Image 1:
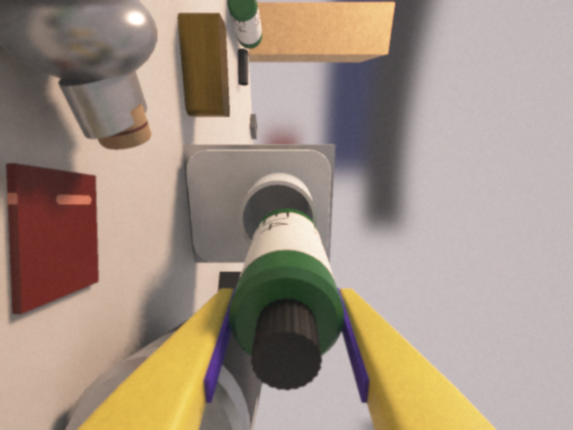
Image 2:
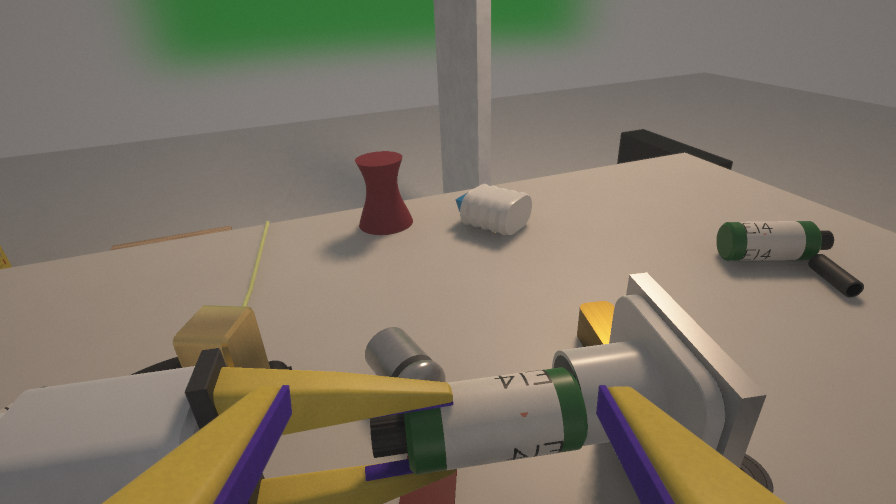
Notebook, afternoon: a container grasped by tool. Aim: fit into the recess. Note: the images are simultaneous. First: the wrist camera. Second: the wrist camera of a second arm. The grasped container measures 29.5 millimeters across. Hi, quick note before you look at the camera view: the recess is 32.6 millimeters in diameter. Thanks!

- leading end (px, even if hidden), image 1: [286, 237]
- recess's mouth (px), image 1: [277, 219]
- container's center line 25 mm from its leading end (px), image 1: [286, 260]
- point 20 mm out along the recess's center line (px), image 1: [276, 233]
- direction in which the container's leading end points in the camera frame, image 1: [0.00, -0.26, 0.97]
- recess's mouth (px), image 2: [567, 397]
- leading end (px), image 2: [573, 406]
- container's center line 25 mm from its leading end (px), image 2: [508, 416]
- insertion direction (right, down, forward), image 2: [0.99, -0.11, 0.10]
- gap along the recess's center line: 1.0 mm
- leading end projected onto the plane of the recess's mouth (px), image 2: [576, 406]
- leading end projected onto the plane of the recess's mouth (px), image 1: [286, 237]

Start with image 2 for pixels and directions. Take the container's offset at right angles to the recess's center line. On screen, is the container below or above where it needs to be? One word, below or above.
below

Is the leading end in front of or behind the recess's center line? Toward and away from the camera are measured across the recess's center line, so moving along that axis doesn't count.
in front

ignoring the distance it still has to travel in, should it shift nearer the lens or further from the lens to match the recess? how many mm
further from the lens, 8.8 mm
